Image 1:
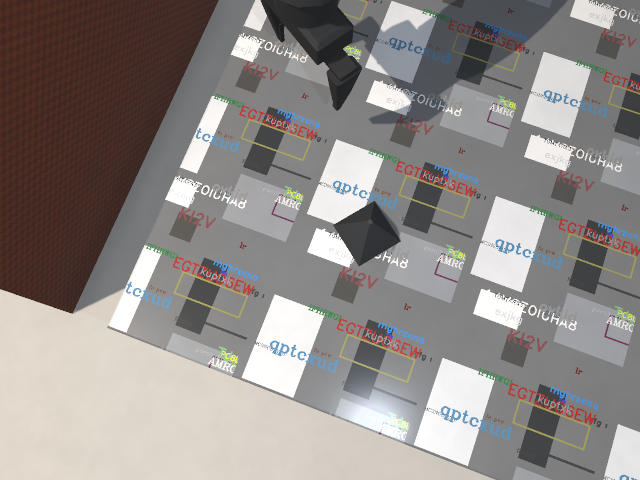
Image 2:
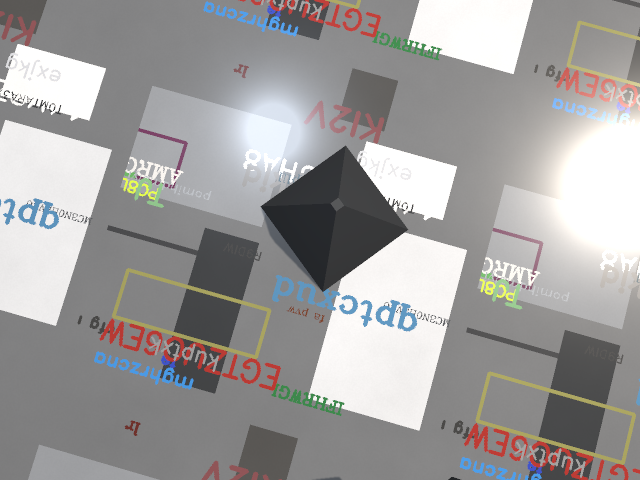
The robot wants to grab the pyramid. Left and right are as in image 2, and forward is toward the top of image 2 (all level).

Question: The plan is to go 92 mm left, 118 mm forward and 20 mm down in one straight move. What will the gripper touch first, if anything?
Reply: Nothing
